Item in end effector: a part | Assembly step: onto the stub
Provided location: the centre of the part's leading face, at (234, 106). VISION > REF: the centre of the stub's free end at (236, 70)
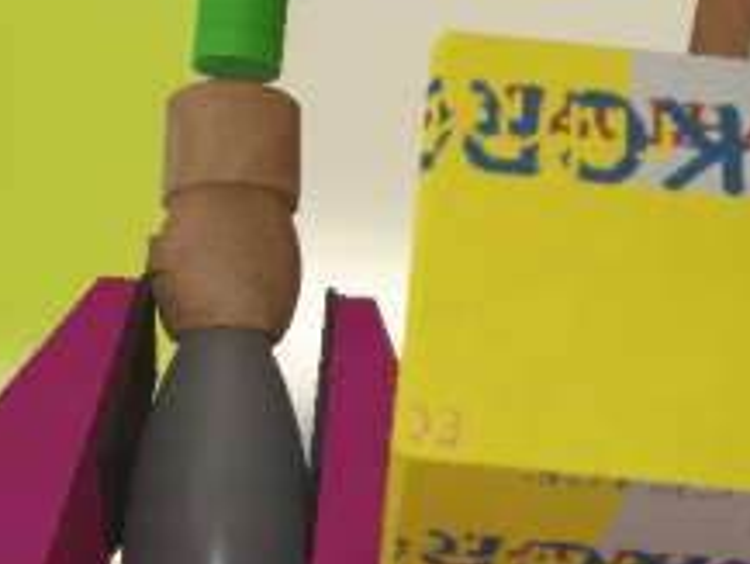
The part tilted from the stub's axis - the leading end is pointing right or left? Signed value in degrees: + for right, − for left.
-3.4
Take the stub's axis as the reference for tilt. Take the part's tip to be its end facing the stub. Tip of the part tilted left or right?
Left
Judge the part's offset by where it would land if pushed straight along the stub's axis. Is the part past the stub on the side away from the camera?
Yes
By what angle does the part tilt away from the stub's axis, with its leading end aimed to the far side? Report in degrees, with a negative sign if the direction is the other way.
+7.6
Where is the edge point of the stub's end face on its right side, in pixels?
(281, 75)
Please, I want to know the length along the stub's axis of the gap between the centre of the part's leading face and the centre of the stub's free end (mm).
2.9 mm
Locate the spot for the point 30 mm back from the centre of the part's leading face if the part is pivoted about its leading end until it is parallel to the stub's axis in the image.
(200, 435)
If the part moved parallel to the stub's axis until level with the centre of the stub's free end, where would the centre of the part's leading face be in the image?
(237, 76)
